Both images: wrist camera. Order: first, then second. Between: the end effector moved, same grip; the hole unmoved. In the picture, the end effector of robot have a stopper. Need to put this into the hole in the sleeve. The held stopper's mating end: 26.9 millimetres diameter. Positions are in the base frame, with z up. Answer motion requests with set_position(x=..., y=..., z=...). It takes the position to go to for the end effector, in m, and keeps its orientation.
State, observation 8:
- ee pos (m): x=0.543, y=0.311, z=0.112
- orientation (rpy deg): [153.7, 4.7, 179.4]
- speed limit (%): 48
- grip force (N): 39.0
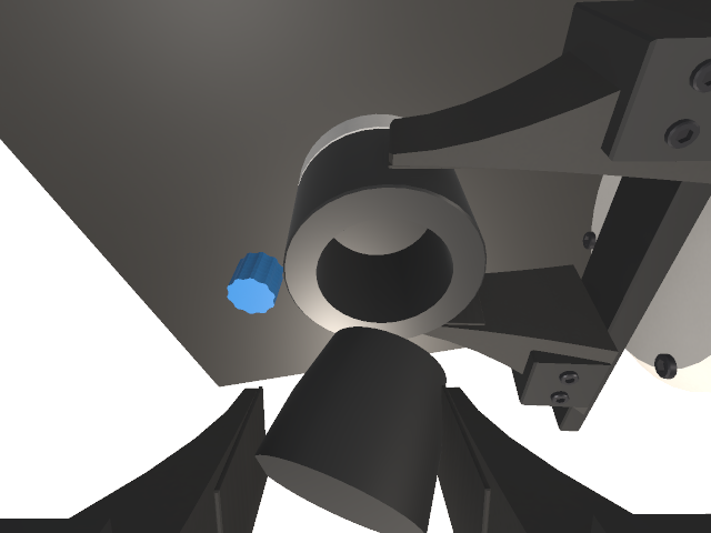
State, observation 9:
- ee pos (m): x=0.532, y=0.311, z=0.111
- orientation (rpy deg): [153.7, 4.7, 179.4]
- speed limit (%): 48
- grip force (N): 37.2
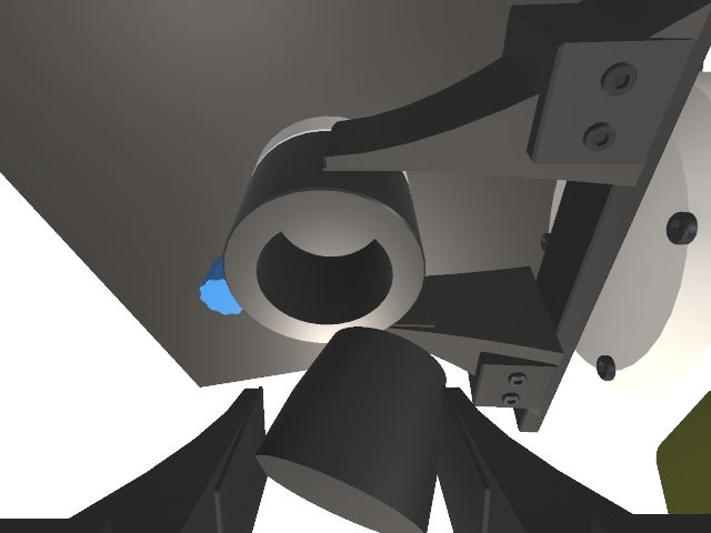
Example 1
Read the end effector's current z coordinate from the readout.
0.111 m
